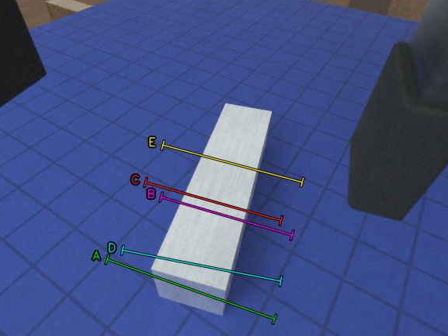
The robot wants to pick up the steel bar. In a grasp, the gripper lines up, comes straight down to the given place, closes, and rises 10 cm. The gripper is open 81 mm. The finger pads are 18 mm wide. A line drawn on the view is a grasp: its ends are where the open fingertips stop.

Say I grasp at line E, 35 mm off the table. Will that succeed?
No.
